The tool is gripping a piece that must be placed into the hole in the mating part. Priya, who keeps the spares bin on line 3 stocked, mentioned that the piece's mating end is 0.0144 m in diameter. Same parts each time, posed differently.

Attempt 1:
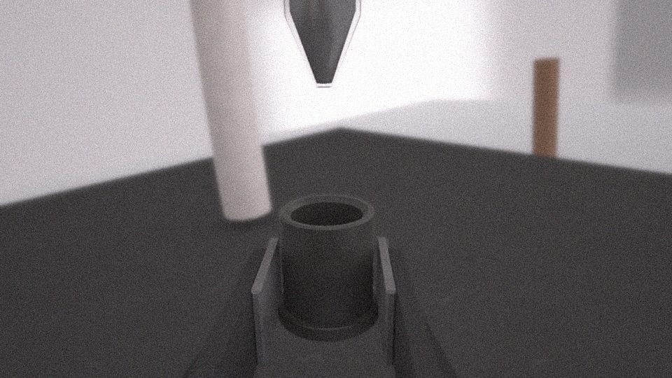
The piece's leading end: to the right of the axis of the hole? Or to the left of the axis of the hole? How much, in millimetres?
0.0 mm

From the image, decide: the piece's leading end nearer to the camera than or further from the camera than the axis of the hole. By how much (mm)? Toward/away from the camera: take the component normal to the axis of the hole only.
0.0 mm
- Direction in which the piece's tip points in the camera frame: [0.01, 0.95, 0.32]

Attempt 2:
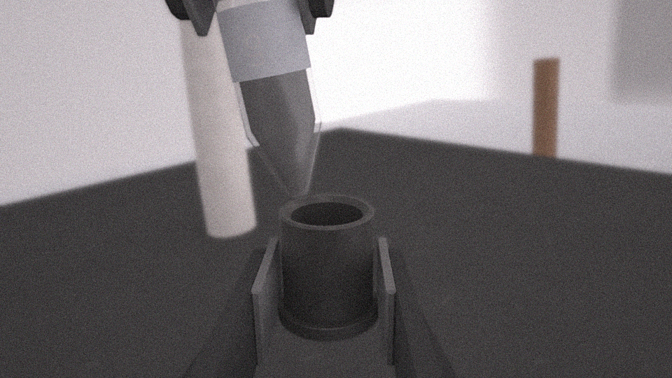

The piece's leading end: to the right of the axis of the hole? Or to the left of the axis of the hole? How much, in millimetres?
5.6 mm left

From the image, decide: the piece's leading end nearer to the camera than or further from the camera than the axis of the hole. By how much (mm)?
6.6 mm nearer
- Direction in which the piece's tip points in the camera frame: [0.18, 0.94, 0.29]

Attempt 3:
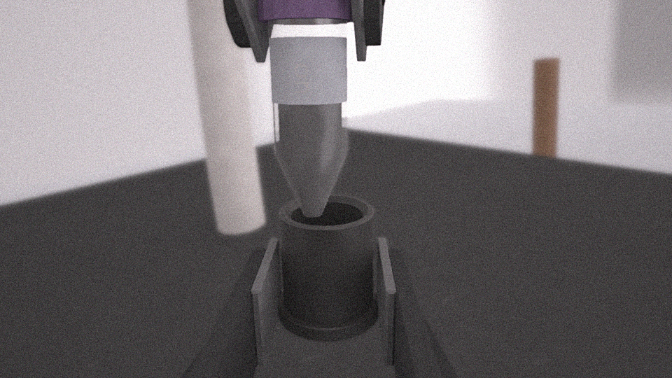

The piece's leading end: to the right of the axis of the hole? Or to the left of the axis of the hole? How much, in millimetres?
2.9 mm left

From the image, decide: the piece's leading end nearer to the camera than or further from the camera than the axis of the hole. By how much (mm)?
3.4 mm nearer
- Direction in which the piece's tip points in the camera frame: [0.01, 0.96, 0.27]

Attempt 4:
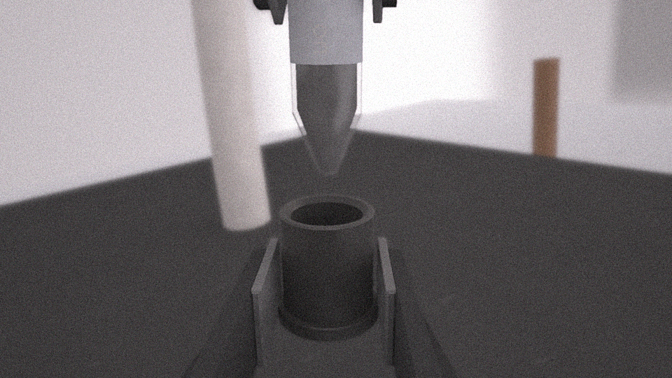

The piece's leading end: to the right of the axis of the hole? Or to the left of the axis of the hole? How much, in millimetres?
0.4 mm right

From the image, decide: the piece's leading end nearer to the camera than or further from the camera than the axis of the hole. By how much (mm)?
3.0 mm further
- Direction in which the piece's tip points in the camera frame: [0.01, 0.95, 0.33]

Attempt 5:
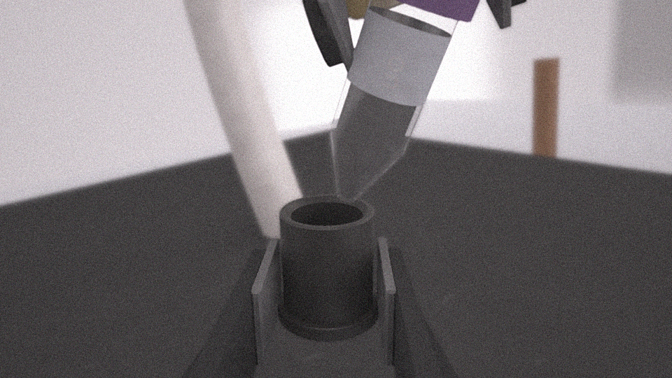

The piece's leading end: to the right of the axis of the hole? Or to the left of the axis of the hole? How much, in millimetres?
4.0 mm right

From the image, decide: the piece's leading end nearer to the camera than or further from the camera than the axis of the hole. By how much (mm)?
6.2 mm nearer
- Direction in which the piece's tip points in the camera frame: [-0.29, 0.83, 0.47]
